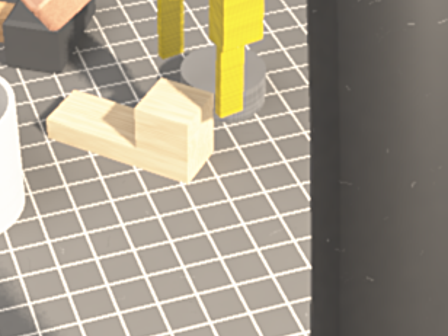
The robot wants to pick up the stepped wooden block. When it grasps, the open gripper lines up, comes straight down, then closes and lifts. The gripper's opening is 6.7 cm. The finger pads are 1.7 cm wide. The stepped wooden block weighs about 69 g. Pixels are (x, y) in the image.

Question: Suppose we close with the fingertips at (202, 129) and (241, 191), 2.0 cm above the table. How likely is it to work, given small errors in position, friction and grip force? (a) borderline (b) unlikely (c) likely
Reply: b
